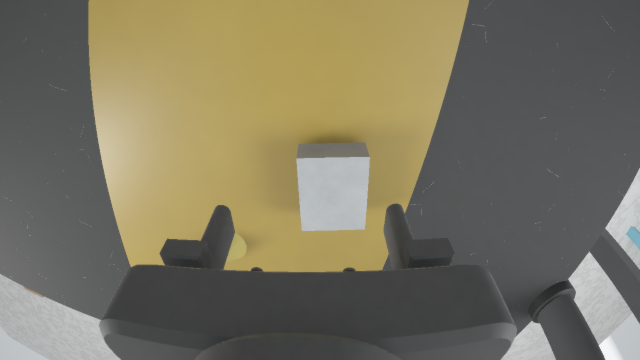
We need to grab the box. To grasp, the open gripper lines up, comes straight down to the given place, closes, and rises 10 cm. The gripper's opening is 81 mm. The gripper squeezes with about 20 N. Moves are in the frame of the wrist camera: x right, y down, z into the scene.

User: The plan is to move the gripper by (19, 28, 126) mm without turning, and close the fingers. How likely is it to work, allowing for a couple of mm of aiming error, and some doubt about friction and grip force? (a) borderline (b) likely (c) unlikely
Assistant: c

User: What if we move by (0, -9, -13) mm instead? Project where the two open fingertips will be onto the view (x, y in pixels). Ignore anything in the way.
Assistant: (225, 204) and (389, 203)

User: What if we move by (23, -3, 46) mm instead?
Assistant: (284, 207) and (402, 205)
